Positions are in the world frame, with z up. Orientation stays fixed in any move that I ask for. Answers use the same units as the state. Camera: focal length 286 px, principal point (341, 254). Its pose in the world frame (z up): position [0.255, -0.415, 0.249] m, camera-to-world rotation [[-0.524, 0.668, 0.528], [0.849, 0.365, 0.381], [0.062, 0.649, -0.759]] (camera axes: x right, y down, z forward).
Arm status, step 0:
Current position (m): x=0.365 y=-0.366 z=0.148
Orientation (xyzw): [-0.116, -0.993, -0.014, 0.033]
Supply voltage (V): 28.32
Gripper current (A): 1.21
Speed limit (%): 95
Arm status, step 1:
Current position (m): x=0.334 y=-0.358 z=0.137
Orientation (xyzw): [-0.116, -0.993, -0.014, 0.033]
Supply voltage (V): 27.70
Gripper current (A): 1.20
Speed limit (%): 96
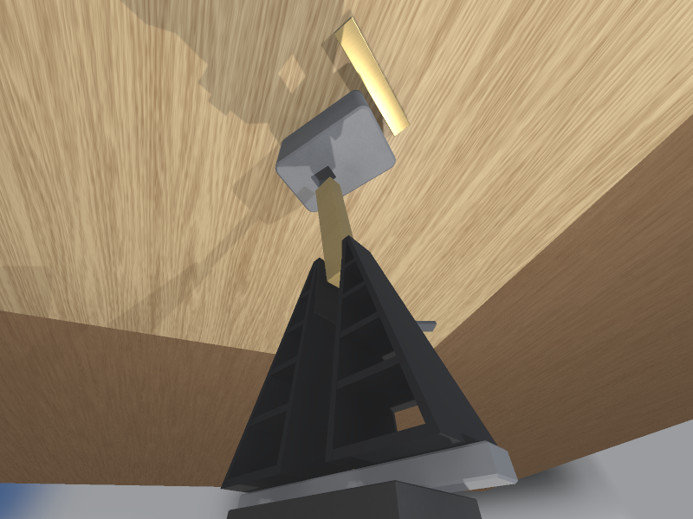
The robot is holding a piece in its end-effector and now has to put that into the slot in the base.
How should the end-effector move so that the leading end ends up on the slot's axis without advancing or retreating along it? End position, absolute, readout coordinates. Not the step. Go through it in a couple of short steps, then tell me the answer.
Now at x=0.334 y=-0.358 z=0.137
Move by x=0.002 y=-0.002 z=0.000
x: 0.334 + 0.002 = 0.336
y: -0.358 - 0.002 = -0.360
z: 0.137 + 0.000 = 0.137
=> x=0.336 y=-0.360 z=0.137
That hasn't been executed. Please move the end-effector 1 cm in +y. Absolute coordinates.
x=0.334 y=-0.348 z=0.137
